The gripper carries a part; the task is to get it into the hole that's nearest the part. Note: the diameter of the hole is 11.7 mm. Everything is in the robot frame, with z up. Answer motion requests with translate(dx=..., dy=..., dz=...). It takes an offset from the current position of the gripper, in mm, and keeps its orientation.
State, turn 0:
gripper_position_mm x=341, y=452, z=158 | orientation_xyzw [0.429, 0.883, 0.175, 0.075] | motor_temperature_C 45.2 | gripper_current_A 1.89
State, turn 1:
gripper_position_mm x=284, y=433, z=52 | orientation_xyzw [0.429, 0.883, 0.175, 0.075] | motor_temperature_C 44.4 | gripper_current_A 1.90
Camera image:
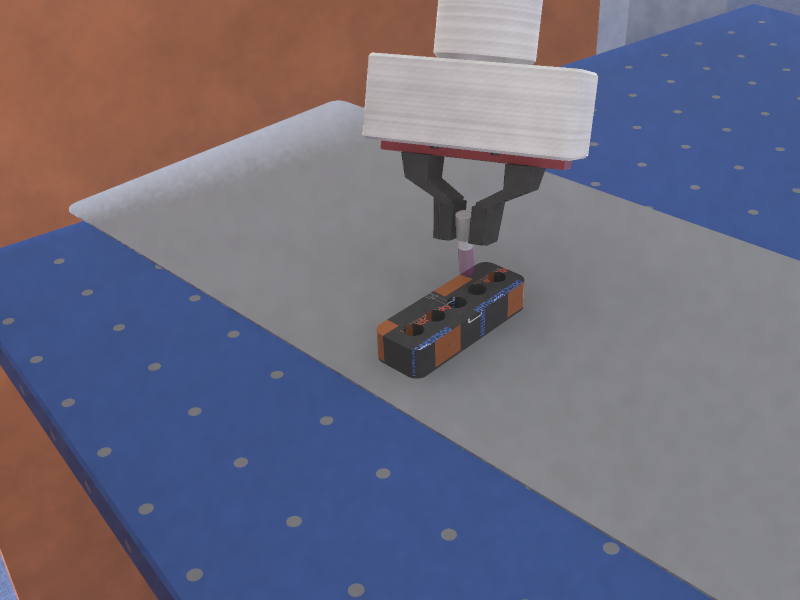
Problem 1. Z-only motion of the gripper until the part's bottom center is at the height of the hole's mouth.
translate(dx=0, dy=0, dz=-9)
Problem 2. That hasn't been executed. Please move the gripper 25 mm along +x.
translate(dx=25, dy=0, dz=0)
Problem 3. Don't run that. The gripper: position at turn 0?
x=341, y=452, z=158
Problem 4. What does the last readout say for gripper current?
1.90 A
